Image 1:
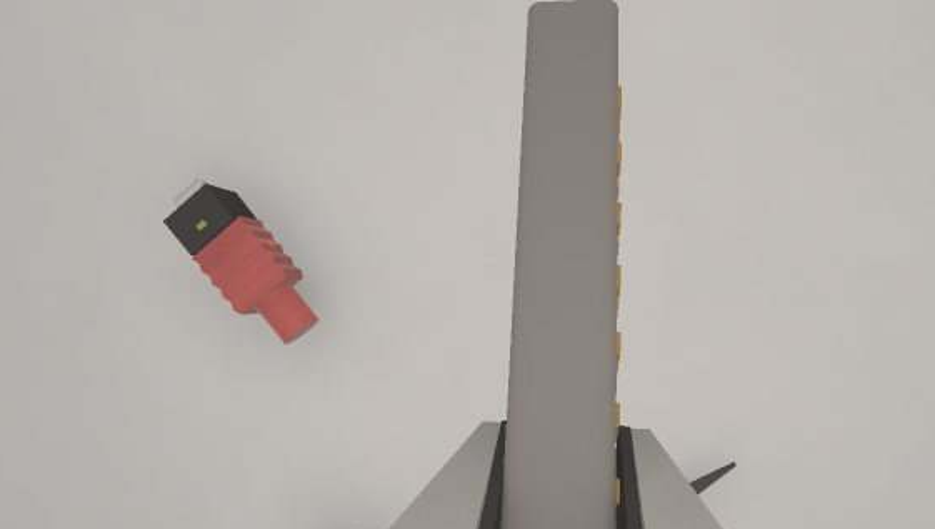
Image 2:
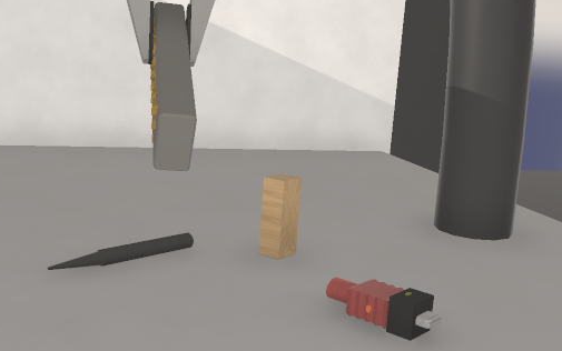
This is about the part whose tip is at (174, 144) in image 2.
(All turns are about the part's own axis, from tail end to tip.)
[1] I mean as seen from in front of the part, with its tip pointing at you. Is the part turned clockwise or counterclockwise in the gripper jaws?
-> clockwise
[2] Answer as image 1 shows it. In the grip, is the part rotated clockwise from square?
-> no
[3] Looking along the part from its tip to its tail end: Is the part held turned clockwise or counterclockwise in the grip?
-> clockwise
